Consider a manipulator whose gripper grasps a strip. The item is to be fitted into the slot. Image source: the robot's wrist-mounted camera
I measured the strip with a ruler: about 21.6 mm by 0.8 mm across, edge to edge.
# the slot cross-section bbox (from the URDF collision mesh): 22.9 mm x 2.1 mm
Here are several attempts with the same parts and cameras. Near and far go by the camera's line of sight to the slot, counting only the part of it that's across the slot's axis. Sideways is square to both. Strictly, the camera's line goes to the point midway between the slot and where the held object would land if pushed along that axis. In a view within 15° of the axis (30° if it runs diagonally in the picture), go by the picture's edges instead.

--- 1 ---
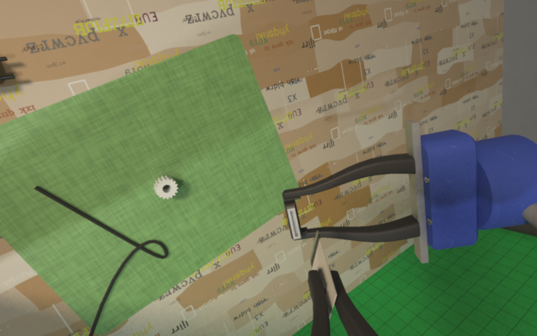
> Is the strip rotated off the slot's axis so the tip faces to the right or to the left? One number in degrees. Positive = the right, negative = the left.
2
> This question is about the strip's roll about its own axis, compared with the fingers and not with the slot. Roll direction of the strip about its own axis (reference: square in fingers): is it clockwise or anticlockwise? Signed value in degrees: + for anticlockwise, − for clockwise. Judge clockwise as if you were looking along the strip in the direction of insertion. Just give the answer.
-9
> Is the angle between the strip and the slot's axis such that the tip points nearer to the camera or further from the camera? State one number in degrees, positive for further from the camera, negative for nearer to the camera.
1
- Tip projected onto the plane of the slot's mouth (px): (306, 221)
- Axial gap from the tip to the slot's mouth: 33.0 mm

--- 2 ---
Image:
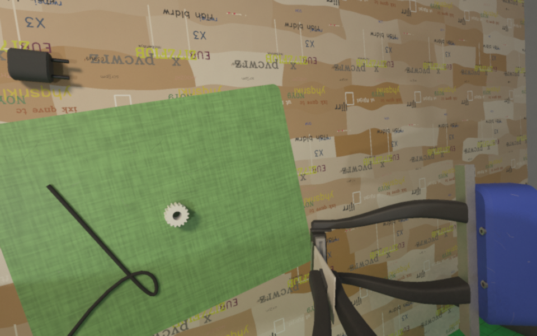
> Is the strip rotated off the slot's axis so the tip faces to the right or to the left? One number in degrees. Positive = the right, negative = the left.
-4
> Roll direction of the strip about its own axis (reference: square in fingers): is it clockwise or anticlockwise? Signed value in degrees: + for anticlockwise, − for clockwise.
0
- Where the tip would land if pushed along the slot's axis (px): (311, 256)
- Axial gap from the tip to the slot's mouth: 1.7 mm

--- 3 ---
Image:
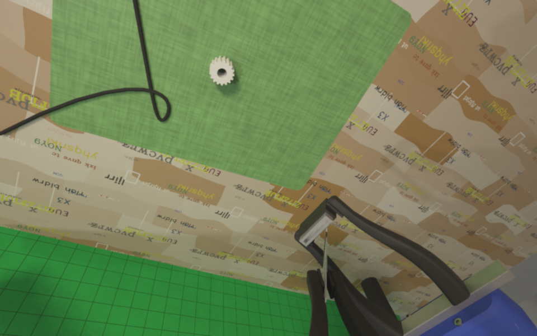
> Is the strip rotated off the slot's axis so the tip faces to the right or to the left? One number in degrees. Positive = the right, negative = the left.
-2
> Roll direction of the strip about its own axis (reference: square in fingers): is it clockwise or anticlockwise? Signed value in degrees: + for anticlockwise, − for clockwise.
1
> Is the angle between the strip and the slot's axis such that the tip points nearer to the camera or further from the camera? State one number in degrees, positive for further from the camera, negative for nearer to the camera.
-1
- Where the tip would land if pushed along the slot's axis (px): (325, 242)
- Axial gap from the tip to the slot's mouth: 0.4 mm

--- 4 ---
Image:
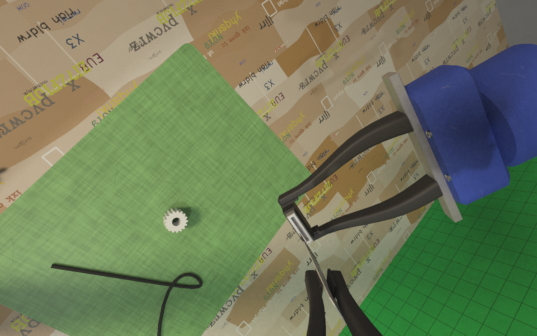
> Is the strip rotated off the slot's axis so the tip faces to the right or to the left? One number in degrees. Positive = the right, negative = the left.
-4
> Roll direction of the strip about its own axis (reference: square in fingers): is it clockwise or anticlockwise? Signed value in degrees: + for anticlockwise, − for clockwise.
32
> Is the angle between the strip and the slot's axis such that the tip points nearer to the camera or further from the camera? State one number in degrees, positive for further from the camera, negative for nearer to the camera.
1
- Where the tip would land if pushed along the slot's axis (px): (304, 235)
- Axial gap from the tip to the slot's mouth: 12.2 mm

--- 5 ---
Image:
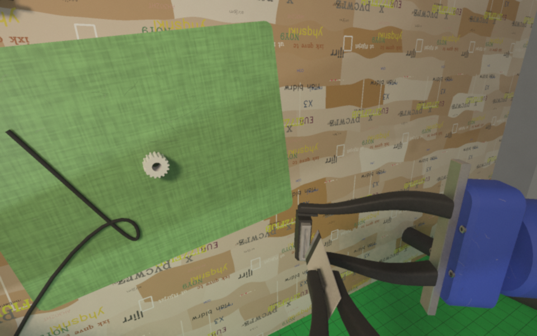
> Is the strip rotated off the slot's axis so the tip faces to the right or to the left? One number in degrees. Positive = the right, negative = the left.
1
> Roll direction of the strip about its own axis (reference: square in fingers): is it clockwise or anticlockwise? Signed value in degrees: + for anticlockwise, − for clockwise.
-19
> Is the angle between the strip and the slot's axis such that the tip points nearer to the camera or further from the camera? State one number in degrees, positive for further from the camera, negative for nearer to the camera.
-2
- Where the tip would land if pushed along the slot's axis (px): (310, 239)
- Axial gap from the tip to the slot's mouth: 4.6 mm

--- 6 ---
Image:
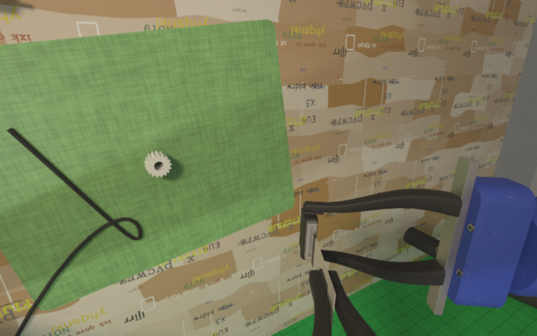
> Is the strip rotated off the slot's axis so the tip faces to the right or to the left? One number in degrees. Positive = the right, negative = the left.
0
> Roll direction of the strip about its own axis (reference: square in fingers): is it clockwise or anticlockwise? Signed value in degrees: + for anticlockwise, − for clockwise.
0
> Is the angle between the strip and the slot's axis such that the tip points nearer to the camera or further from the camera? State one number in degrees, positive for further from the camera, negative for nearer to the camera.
0
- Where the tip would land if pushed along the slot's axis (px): (311, 242)
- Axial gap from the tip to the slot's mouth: 2.7 mm
